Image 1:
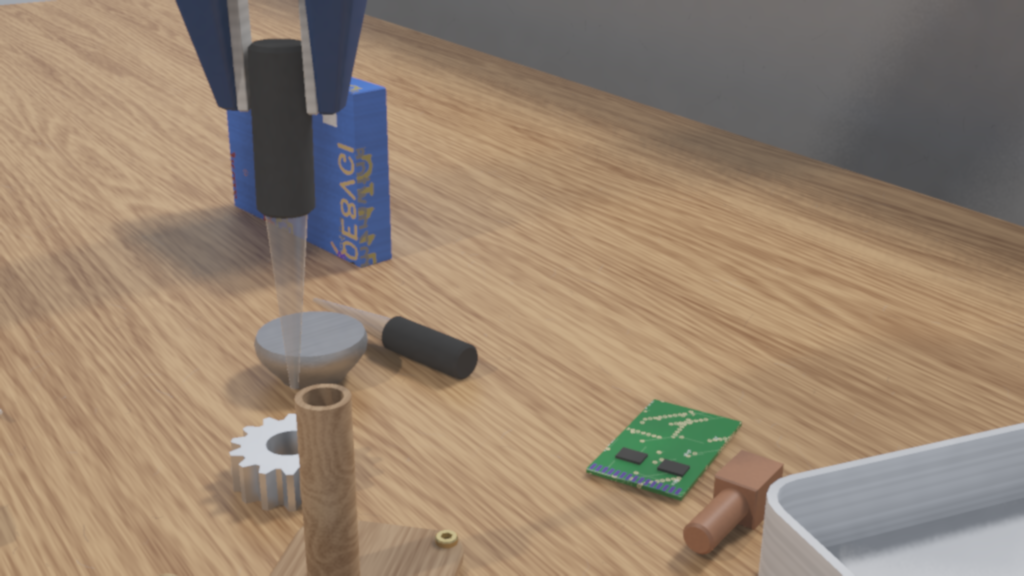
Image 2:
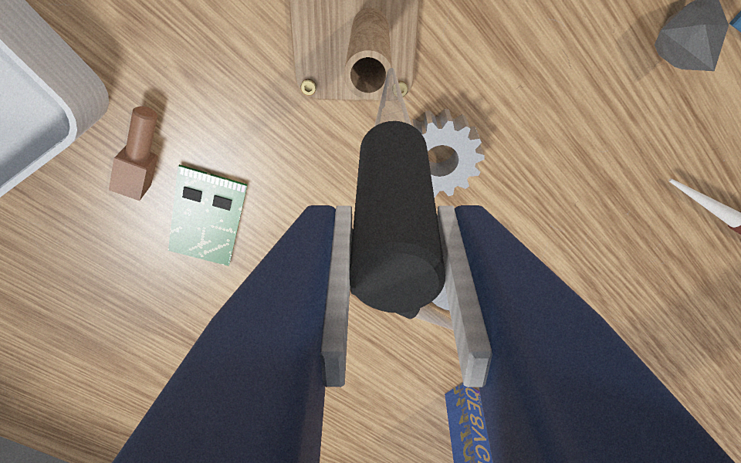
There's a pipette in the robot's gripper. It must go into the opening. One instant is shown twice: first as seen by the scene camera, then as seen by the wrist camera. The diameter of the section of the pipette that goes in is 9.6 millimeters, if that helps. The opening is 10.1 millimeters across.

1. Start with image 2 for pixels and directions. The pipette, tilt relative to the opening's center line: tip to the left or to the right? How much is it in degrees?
1° right
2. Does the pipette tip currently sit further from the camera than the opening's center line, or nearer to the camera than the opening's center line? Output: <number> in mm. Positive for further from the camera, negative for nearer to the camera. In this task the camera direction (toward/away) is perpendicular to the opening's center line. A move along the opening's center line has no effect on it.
-2
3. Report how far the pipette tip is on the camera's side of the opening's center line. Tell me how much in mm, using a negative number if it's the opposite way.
2
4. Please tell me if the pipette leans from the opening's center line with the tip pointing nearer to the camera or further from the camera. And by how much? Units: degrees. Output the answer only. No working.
1° nearer
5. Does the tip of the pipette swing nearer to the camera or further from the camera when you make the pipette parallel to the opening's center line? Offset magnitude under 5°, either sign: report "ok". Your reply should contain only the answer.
ok
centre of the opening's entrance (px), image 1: (323,396)
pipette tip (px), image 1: (294,387)
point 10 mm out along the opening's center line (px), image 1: (320,359)
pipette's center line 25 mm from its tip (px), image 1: (289,291)
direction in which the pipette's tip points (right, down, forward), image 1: [-0.03, 0.93, 0.37]
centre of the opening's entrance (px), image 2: (368,75)
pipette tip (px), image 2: (391,71)
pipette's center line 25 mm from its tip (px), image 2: (392,108)
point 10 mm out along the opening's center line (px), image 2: (367,88)
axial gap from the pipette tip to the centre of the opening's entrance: 3 mm
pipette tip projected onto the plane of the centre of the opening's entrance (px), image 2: (391,67)
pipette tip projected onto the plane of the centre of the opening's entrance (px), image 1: (295,398)
